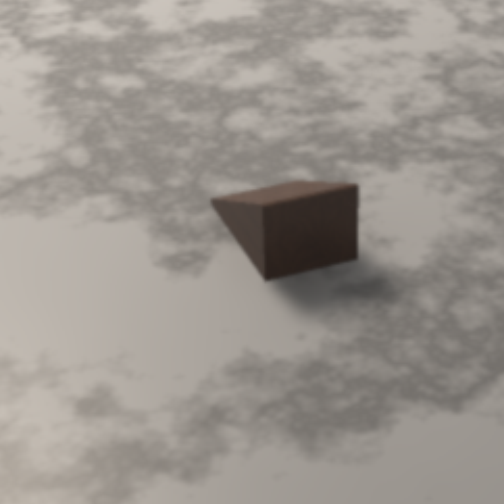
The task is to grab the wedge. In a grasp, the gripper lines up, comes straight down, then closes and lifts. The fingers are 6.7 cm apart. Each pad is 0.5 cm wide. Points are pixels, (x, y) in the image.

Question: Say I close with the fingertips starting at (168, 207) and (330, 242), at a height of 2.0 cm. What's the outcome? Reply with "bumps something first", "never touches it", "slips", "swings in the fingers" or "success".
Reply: slips
